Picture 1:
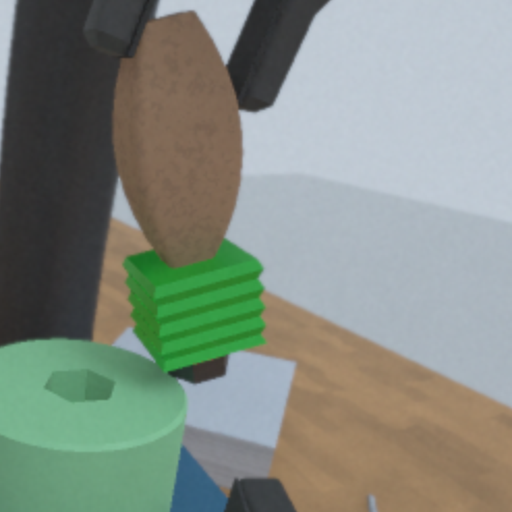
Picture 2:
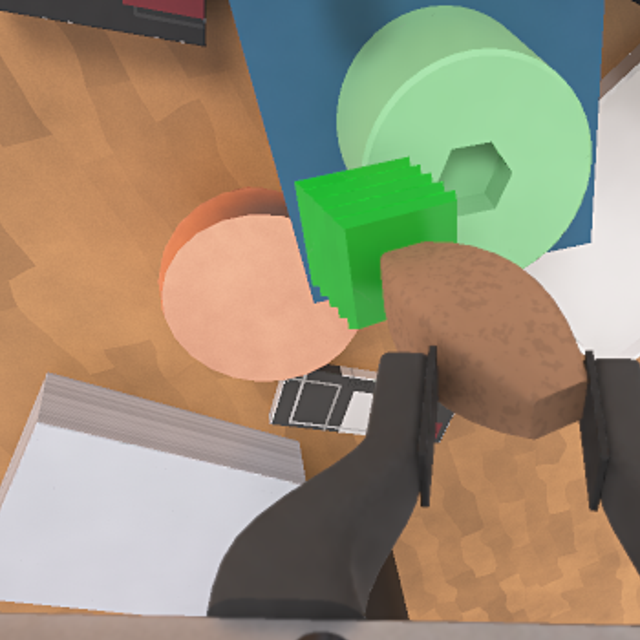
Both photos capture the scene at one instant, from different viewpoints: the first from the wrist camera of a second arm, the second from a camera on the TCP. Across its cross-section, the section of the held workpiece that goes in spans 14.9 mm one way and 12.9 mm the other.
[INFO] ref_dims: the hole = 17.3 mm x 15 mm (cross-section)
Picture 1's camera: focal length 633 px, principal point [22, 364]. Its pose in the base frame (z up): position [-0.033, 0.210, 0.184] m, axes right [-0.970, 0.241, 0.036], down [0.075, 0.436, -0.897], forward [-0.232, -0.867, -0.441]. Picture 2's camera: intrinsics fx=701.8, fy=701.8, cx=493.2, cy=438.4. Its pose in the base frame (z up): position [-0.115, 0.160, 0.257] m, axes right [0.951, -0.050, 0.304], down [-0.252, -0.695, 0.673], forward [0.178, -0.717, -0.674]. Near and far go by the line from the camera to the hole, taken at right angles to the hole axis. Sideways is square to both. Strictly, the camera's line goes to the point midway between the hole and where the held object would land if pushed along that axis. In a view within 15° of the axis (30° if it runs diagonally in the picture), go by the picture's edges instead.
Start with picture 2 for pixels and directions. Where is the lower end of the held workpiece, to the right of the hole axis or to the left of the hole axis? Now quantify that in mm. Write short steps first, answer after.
Tip at [342, 206], hole at [474, 180]
Gap along the axis ≈ 2.5 mm
Pushed straight in, it lands at [340, 200]
Its miss has a component of 128.4 px left
Scale that way ≈ 4.79 px/mm
Offset = 128.4 / 4.79 = 26.8 mm
Answer: Left, 26.8 mm
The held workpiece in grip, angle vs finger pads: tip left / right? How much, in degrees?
Left, 33°
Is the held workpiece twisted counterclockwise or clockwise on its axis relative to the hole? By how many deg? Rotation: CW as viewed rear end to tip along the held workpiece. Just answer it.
Clockwise, 5°
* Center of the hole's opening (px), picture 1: [80, 385]
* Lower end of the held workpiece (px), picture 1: [199, 367]
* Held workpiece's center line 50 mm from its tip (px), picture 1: [176, 151]
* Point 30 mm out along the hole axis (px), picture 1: [91, 255]
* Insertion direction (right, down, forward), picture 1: [-0.04, 0.90, 0.44]
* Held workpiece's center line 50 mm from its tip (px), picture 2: [471, 327]
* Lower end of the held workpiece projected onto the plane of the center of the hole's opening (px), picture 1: [197, 377]
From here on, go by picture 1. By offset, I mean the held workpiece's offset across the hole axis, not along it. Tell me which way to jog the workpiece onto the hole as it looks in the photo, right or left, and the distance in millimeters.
Left, 26.1 millimeters
